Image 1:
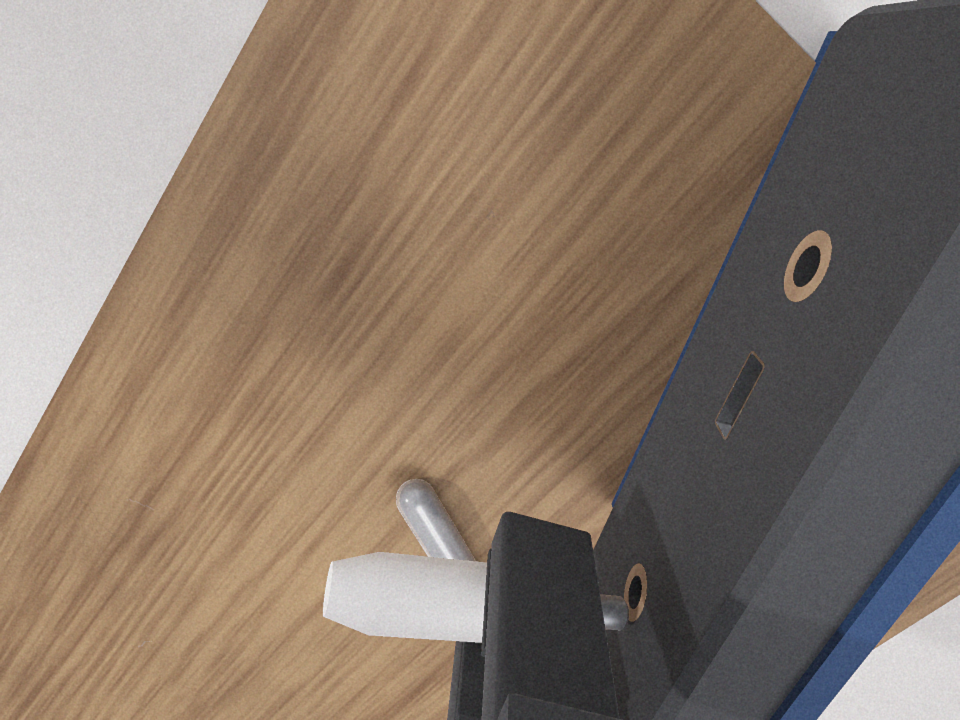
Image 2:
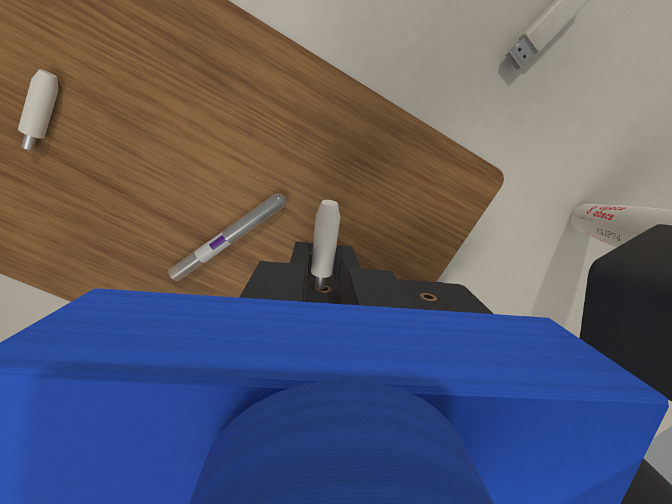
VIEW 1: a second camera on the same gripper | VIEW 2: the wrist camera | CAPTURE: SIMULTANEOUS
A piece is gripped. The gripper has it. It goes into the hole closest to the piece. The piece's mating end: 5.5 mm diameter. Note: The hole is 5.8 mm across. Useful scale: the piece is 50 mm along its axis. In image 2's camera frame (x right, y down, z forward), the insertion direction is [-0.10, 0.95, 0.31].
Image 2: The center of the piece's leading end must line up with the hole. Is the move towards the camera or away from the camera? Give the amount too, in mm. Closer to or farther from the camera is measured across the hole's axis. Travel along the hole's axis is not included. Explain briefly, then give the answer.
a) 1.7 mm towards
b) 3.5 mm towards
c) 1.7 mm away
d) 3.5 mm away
Image 2: tip at (319, 287), hole at (323, 288)
Image 1: tip at (623, 613), hole at (635, 592)
Let g be the gap along the axis, d the offset away from image 2's camera, and s the offset to the right in image 2
s ≈ -1.9 mm
In image 2 it looks 0.4 mm out along the axis: 0.91 g + 0.42 d = 0.4
In image 1 it looks 3.8 mm across the axis (down is positive): -0.69 d - 0.72 s = 3.8
Solving: g = 2.1 mm, d = -3.5 mm
Final answer: d
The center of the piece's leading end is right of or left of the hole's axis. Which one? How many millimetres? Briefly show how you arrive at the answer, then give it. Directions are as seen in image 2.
Tip at (319, 287), hole at (323, 288)
Gap along the axis ≈ 2.0 mm
Pushed straight in, it lands at (319, 291)
Its miss has a component of 3.4 px left
Scale that way ≈ 1.76 px/mm
Offset = 3.4 / 1.76 = 1.9 mm
Final answer: 1.9 mm left
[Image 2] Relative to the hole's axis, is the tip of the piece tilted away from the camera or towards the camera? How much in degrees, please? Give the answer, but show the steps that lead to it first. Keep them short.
If it were straight, the piece would be seen about 65° from end-on
It's seen about 54° from end-on
Its rear end leans 65 - 54 = 11° towards the camera, so its tip points away from the camera
Final answer: 11° away
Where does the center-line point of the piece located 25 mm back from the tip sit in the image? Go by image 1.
(486, 601)
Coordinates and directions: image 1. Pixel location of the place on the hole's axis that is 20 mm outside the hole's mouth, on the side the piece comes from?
(526, 566)
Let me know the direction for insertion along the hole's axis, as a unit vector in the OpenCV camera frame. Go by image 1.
[0.96, 0.26, 0.08]
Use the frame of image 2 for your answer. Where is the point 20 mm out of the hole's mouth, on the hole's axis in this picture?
(326, 255)
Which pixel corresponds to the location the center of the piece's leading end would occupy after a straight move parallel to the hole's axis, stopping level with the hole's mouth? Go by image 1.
(634, 615)
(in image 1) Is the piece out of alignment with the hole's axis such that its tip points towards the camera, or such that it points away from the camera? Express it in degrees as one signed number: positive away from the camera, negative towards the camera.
+9
